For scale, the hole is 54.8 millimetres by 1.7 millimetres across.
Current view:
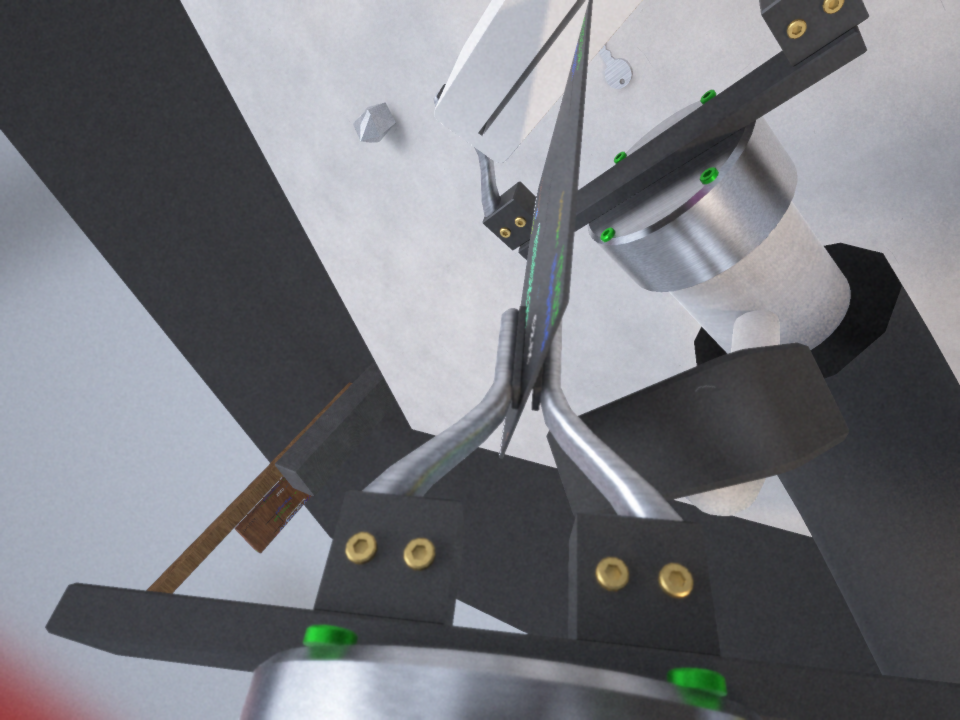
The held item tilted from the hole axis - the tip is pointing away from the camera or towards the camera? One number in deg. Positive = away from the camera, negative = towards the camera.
-1

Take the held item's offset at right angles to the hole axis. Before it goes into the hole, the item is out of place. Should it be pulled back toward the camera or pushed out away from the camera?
Pulled back

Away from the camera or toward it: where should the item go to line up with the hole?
Toward it

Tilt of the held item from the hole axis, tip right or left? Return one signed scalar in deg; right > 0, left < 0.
-3

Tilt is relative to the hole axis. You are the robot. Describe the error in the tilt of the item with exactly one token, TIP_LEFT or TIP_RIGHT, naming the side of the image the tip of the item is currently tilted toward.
TIP_LEFT

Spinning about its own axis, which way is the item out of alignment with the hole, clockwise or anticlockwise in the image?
It's out anticlockwise.

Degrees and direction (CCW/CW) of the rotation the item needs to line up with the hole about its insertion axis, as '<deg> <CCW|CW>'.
25 CW

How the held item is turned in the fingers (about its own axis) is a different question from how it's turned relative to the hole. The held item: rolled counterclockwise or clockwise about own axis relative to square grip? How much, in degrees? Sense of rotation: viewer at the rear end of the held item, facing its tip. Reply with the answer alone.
9 degrees clockwise

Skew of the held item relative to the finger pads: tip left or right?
Right

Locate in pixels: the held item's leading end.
[560, 113]

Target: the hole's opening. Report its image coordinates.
[535, 61]

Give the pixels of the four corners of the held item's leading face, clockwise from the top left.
[587, 5], [591, 6], [540, 191], [537, 191]

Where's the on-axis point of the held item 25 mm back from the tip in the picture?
[552, 174]

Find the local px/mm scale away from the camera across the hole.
3.9

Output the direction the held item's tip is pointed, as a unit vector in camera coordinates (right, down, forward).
[0.15, -0.82, 0.55]

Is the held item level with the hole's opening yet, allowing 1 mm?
No

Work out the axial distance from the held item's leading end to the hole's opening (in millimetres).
12.3

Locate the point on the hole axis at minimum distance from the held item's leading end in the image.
[528, 85]

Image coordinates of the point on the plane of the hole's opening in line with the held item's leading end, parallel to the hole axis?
[565, 88]
